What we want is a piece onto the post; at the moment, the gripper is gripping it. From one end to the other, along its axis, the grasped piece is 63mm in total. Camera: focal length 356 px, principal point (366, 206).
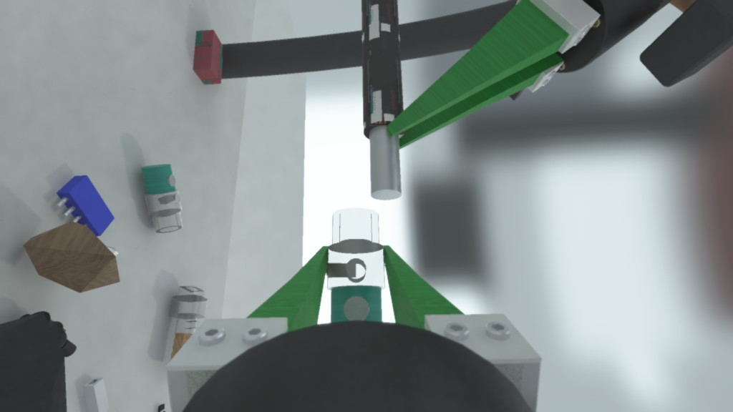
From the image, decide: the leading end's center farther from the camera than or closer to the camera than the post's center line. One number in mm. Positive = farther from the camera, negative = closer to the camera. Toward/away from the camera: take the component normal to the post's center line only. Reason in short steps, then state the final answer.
Leading end at (355, 214), post at (386, 195)
Gap along the axis ≈ 6.5 mm
Pushed straight on, it lands at (355, 203)
Its miss has a component of 7.3 px farther from the camera
Scale that way ≈ 0.66 px/mm
Offset = 7.3 / 0.66 = 11.1 mm
Answer: 11.1
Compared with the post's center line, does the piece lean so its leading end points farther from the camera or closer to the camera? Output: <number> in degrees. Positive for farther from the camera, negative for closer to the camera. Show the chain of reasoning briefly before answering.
If it were straight, the piece would be seen about 73° from end-on
It's seen about 72° from end-on
Its back end leans 73 - 72 = 1° closer to the camera, so its leading end points farther from the camera
Answer: 1
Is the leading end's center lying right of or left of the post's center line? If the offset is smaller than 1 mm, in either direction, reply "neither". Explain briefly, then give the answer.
Leading end at (355, 214), post at (386, 195)
Gap along the axis ≈ 6.5 mm
Pushed straight on, it lands at (355, 203)
Its miss has a component of 30.6 px left
Scale that way ≈ 1.95 px/mm
Offset = 30.6 / 1.95 = 15.7 mm
Answer: left
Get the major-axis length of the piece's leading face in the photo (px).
46 px
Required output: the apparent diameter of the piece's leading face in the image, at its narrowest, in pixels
15 px
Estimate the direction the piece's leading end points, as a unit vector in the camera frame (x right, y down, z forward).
[-0.02, -0.94, 0.34]
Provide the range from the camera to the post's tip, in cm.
17.7 cm
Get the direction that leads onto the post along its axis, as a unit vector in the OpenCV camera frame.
[-0.01, -0.95, 0.32]
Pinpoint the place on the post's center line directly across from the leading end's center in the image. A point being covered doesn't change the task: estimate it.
(386, 207)
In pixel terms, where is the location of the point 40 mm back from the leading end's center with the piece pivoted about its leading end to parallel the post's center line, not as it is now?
(355, 293)
